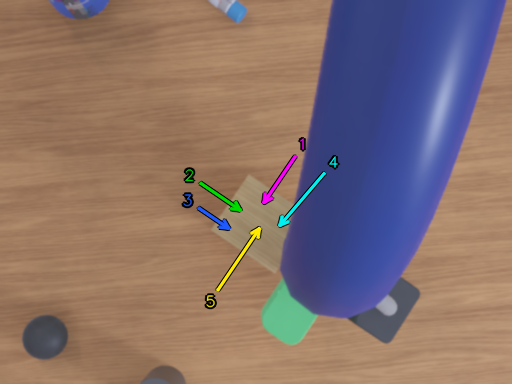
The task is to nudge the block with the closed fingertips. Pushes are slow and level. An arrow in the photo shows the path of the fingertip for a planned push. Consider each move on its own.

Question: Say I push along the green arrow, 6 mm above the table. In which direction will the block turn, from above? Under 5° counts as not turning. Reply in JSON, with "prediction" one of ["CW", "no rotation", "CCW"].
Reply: {"prediction": "no rotation"}

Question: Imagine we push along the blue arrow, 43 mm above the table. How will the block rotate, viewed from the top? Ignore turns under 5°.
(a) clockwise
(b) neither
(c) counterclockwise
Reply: c
